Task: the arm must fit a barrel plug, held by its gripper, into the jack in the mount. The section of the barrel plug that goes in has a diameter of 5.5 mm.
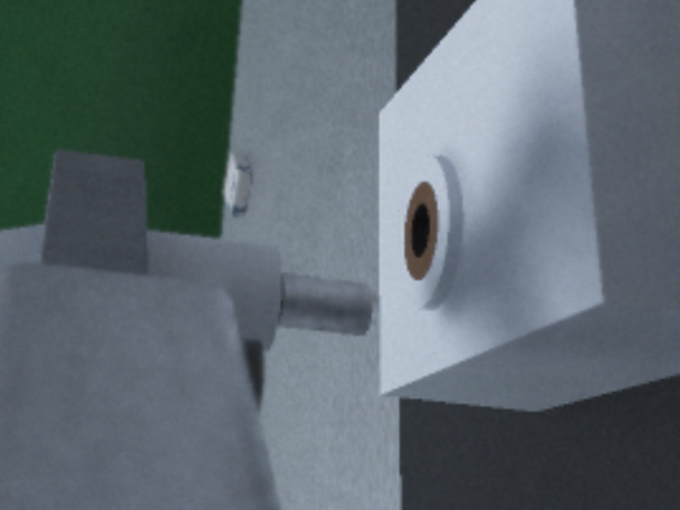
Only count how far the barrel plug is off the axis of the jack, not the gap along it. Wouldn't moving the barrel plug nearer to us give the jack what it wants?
No
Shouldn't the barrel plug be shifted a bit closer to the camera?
No
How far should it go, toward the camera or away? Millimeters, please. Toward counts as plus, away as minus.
-2 mm
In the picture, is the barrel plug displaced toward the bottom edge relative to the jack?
Yes
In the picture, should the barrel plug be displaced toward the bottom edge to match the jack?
No
